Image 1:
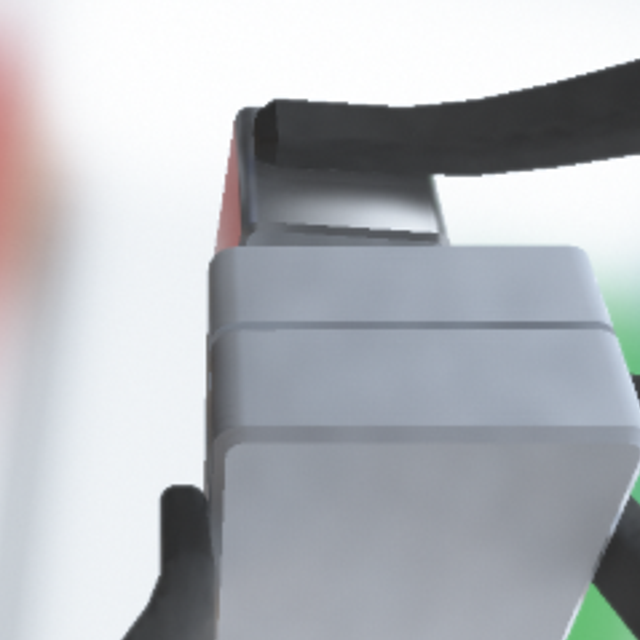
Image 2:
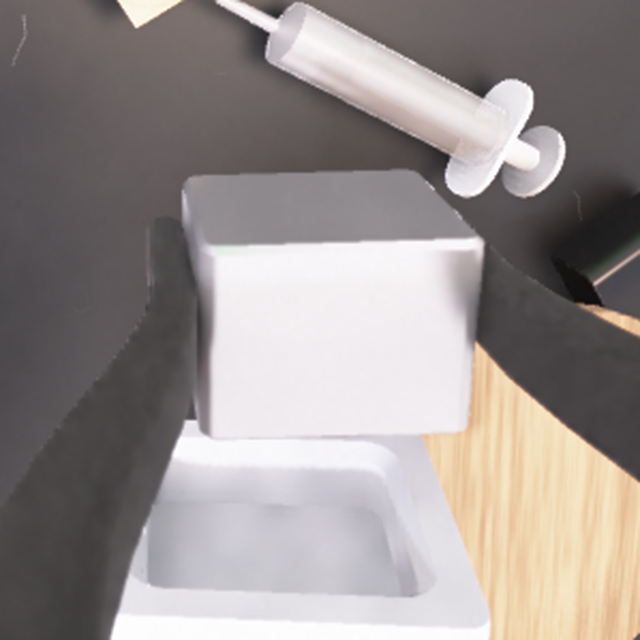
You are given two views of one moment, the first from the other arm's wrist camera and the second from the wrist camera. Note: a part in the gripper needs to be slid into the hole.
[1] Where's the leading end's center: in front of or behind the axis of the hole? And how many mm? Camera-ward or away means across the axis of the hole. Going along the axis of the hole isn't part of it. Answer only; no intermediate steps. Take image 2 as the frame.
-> Behind, 4.3 mm
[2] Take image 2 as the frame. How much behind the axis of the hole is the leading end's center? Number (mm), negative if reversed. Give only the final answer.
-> 4.3
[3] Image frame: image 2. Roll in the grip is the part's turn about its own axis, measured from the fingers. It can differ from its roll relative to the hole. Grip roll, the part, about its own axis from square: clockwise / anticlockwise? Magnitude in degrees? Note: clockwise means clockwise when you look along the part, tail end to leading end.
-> 0°
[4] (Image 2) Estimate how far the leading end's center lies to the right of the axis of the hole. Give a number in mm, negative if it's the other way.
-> 4.7
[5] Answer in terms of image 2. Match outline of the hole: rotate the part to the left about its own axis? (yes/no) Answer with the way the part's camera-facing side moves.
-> Yes
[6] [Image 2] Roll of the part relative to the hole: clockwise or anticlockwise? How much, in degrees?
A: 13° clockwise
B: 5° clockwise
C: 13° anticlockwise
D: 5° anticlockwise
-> D
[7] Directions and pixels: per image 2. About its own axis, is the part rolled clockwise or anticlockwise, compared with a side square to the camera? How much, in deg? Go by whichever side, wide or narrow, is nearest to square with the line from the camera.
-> Anticlockwise, 13°
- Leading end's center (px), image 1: (325, 326)
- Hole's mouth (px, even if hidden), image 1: (375, 394)
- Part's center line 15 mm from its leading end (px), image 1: (316, 245)
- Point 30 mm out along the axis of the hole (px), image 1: (349, 218)
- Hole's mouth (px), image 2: (272, 507)
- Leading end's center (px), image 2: (314, 383)
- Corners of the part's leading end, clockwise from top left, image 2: (187, 341), (403, 334), (464, 433), (206, 440)
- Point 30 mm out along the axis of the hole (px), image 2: (277, 293)
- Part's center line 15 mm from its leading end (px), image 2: (318, 274)
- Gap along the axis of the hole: 15.7 mm
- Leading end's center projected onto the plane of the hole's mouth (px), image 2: (310, 489)
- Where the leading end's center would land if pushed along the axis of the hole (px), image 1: (337, 424)
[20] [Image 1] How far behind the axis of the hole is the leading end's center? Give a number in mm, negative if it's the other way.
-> 4.4
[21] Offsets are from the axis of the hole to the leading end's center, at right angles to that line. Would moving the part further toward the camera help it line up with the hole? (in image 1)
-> Yes
